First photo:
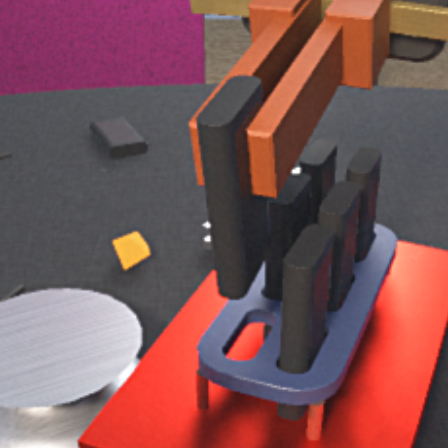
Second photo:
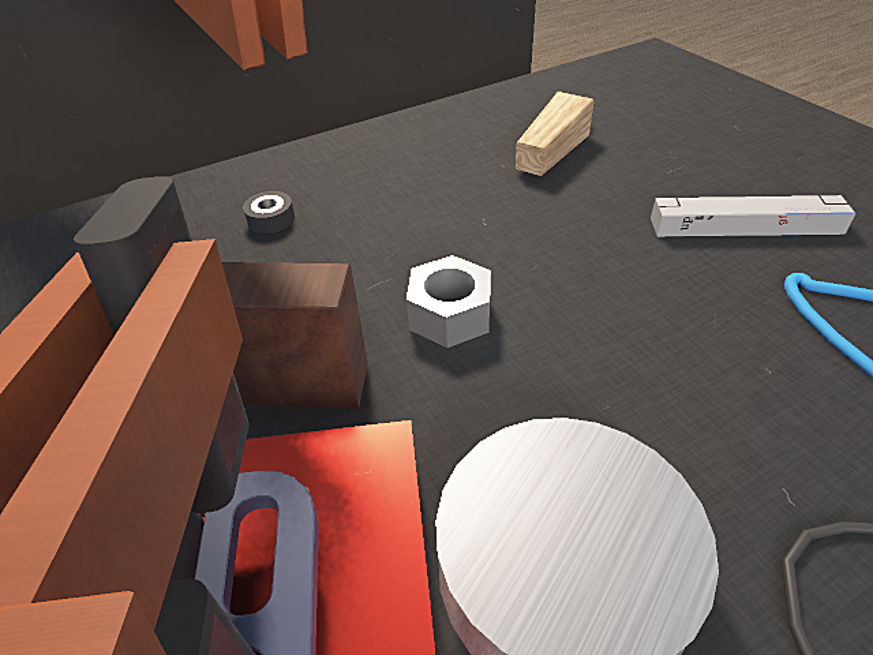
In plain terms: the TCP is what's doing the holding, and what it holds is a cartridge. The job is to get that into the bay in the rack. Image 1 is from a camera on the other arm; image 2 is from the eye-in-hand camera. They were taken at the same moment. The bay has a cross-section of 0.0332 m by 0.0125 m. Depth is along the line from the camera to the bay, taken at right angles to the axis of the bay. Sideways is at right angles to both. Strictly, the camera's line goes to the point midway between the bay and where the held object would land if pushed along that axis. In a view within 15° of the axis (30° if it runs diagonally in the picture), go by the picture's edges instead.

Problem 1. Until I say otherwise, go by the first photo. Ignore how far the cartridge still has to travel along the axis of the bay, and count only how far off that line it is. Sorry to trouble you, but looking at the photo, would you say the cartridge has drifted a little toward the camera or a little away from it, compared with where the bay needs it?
toward

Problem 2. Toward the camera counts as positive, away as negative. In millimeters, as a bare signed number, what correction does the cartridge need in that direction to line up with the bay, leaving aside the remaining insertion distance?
-7.1

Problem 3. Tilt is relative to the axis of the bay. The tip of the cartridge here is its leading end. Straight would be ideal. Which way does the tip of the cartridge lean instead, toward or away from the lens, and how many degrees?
Away from the lens, 10°

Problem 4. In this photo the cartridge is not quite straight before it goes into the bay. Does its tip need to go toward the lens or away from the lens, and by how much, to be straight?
Toward the lens, 10°

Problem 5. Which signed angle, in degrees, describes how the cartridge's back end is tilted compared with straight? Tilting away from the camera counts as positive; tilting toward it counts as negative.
-10°

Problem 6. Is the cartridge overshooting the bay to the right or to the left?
left

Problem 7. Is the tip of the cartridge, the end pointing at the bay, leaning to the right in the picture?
Yes
